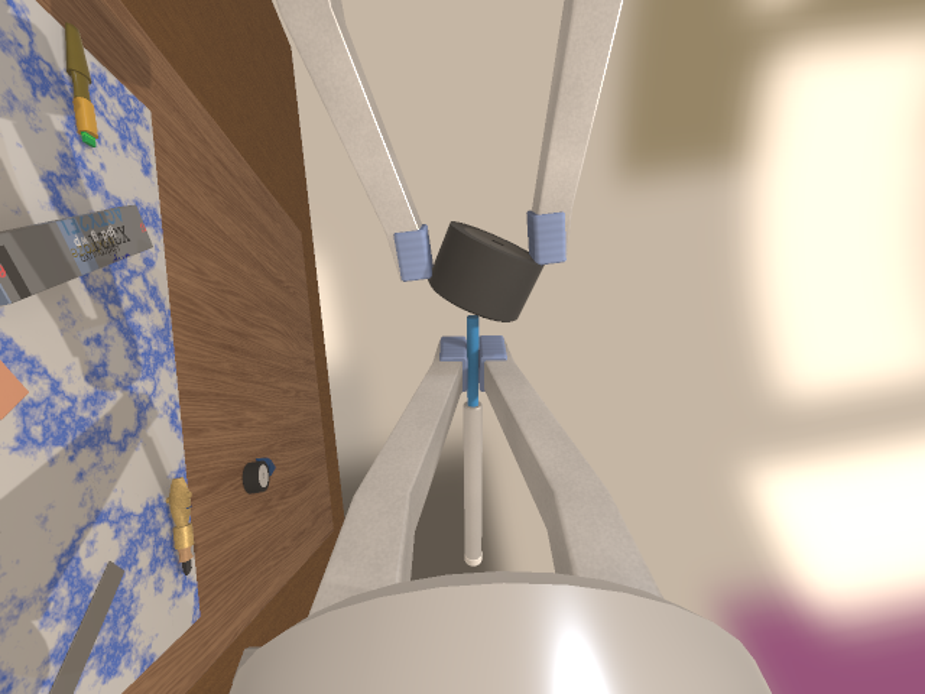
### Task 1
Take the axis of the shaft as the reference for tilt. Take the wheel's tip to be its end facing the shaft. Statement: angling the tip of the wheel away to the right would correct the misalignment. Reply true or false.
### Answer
true
